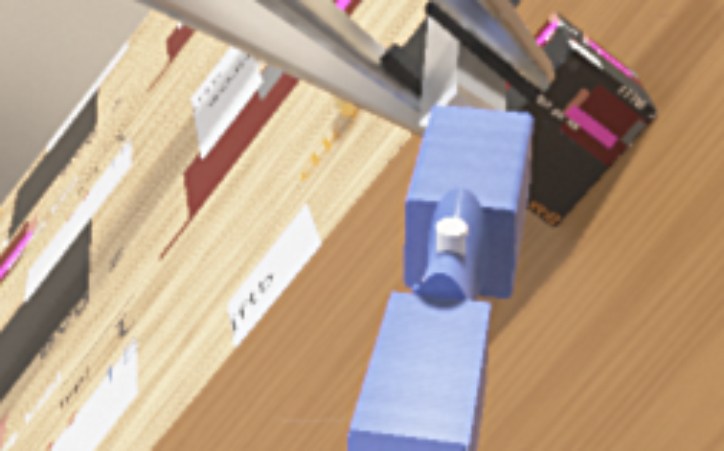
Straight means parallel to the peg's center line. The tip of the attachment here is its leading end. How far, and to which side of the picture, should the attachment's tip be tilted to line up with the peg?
6° to the left
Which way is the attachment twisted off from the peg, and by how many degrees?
Counterclockwise, 35°
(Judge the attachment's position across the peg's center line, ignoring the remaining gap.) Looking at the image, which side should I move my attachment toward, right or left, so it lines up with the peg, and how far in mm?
Left, 2.3 mm
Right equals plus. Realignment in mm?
-2.3 mm
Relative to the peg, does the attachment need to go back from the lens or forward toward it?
Back from the lens, 3.6 mm.
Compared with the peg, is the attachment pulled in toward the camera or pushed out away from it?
Pulled in
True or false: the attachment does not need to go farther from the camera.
False
